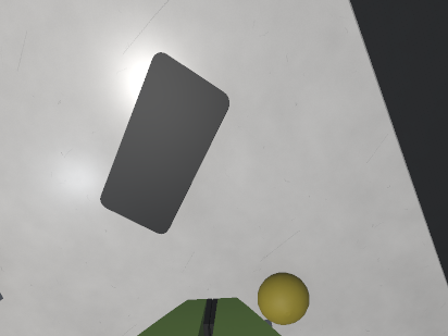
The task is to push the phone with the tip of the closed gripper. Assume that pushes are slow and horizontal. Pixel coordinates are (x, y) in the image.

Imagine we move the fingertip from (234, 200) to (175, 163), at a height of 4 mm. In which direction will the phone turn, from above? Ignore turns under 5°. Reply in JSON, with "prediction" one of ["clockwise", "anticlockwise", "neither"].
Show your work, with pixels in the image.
In the image, it goes mostly left.
The center of mass is at (162, 154).
The push's line passes through the center of mass.
Pushing left, through the center of mass, slides it with almost no turn.
Answer: {"prediction": "neither"}
